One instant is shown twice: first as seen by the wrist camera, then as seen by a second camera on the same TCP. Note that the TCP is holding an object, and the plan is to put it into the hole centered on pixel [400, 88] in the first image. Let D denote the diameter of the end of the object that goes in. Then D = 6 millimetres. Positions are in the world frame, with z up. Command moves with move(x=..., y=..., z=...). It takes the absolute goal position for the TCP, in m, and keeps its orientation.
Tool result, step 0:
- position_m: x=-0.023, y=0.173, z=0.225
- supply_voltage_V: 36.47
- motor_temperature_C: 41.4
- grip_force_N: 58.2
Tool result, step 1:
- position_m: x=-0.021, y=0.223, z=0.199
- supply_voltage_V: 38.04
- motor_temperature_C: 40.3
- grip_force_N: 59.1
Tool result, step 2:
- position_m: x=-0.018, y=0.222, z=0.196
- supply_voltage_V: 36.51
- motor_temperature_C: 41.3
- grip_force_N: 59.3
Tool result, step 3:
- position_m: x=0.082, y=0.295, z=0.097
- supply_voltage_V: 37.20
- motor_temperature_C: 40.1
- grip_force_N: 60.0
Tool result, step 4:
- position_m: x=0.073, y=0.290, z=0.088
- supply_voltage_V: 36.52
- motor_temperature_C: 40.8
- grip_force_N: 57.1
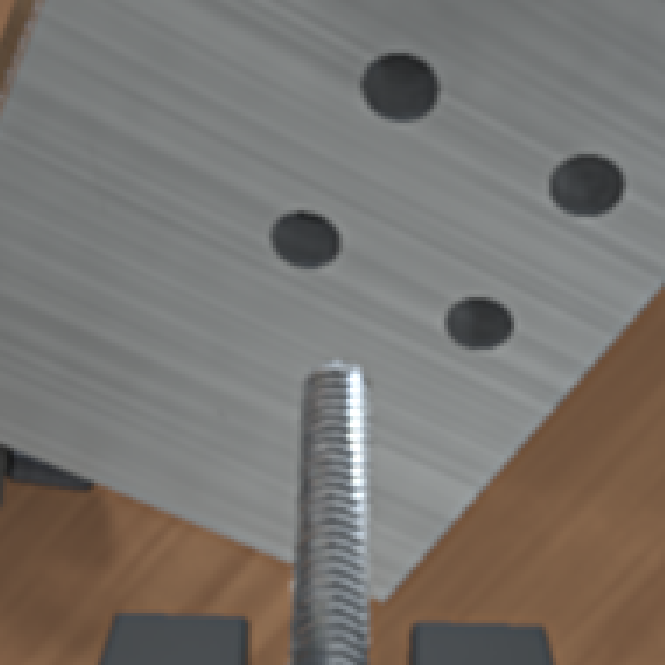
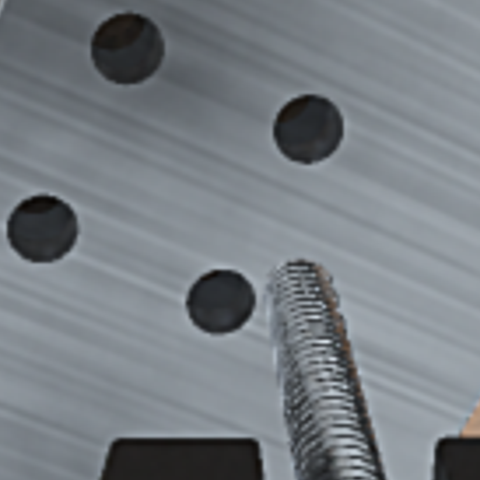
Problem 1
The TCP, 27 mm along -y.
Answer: move(x=0.073, y=0.263, z=0.088)
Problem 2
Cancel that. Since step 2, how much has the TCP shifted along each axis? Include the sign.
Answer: x=0.091, y=0.068, z=-0.108
